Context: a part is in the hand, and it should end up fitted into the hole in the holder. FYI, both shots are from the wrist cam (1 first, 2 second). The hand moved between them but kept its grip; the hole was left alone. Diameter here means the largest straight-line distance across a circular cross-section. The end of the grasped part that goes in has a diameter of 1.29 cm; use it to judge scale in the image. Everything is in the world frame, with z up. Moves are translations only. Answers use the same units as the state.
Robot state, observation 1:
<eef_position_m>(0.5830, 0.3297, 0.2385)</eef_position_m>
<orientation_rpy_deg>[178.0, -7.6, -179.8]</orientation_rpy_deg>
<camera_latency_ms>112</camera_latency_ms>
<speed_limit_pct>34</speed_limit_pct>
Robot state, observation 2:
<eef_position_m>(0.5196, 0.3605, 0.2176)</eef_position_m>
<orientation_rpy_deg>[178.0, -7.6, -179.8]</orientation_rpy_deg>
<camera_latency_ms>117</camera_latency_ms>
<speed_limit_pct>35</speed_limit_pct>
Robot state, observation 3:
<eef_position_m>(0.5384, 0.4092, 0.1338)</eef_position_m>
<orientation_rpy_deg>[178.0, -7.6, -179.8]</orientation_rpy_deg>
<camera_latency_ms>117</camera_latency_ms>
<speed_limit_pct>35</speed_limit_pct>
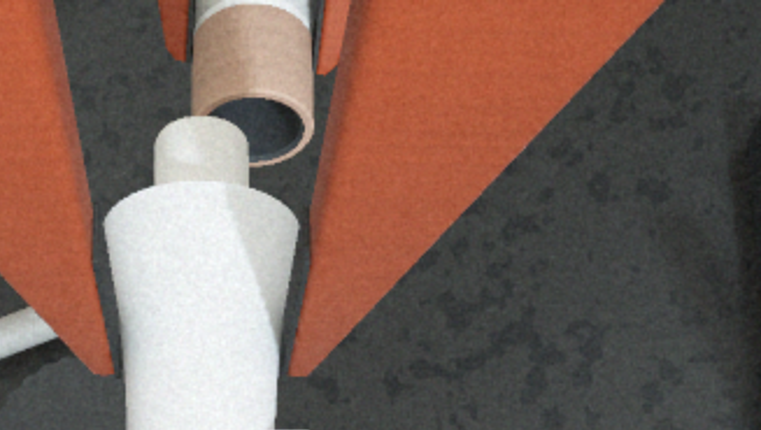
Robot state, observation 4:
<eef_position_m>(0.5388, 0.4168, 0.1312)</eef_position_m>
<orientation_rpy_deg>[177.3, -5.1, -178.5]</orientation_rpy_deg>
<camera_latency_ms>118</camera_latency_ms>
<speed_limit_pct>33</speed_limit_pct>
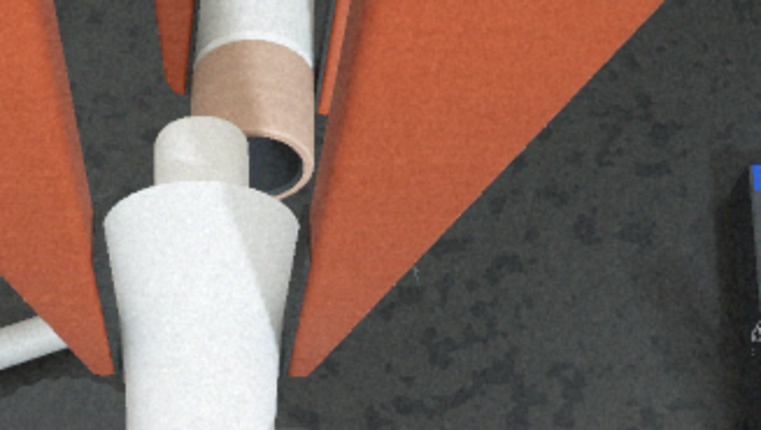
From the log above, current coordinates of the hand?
(0.5388, 0.4168, 0.1312)

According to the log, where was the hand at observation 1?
(0.5830, 0.3297, 0.2385)

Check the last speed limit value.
33%
